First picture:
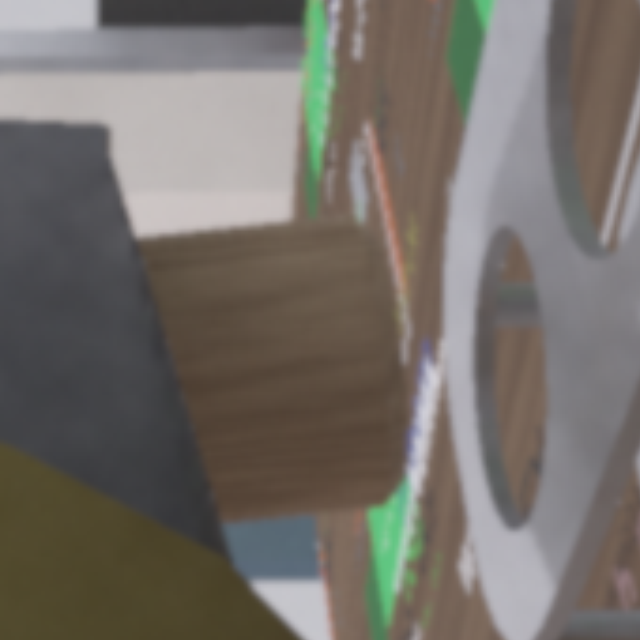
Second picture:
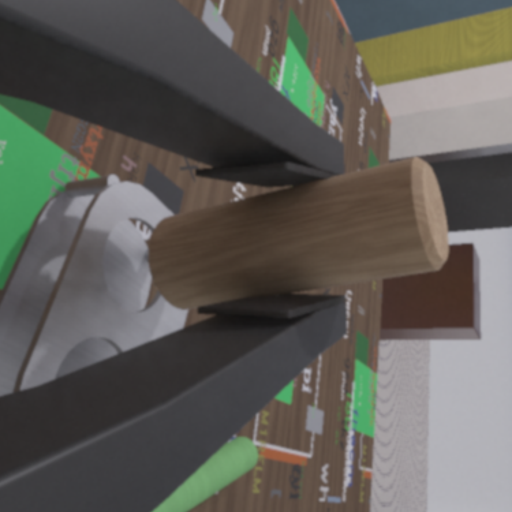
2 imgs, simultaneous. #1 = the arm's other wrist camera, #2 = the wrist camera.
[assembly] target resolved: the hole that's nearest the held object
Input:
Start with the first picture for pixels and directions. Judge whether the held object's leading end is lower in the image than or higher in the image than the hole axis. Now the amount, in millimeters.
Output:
higher, 1.9 mm

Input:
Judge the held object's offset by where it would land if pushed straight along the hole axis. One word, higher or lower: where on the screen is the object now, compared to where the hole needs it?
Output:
higher

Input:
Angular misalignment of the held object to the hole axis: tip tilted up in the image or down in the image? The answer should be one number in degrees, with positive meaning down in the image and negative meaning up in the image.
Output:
-5

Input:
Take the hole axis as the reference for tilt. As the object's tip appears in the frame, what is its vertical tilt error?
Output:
Tip tilted up

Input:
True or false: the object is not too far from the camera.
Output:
False

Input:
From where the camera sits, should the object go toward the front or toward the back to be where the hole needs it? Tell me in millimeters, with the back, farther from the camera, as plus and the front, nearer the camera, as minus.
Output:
-3.6 mm

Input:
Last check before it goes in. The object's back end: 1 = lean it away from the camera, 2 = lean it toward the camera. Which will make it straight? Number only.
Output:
2

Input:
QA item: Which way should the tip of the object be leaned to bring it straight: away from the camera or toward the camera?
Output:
The tip should be leaned 3° away from the camera.
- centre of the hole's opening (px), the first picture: [506, 377]
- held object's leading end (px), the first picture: [386, 357]
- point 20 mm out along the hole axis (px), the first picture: [285, 378]
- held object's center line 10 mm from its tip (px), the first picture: [279, 368]
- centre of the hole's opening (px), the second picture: [137, 264]
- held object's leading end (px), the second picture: [174, 263]
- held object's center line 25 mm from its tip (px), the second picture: [249, 248]
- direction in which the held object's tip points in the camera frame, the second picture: [-0.90, 0.17, 0.40]
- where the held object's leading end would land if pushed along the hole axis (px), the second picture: [146, 265]
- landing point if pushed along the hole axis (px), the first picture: [496, 356]
